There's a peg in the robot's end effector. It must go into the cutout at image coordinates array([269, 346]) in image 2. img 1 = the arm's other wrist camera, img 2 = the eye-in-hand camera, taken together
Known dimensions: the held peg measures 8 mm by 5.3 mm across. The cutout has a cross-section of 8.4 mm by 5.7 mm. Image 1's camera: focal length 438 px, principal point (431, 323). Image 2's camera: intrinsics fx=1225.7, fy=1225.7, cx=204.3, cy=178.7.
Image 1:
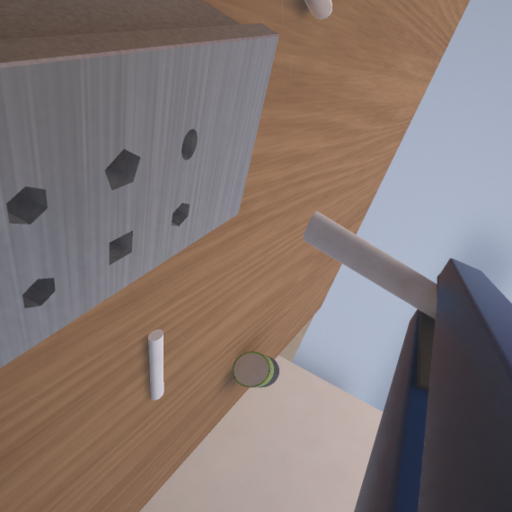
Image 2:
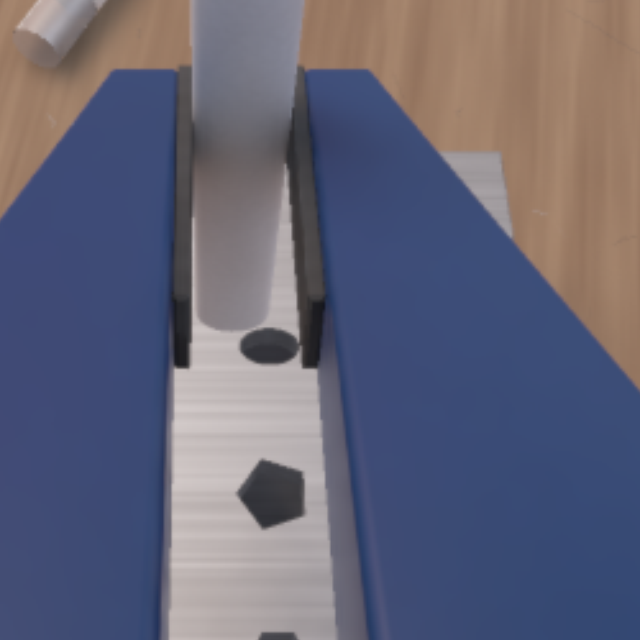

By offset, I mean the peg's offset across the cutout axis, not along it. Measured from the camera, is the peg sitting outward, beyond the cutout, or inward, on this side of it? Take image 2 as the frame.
Inward

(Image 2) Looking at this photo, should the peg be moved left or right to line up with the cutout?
It should be moved right.

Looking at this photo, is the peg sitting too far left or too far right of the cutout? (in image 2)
It's sitting too far left.

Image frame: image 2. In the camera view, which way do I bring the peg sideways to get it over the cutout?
To the right
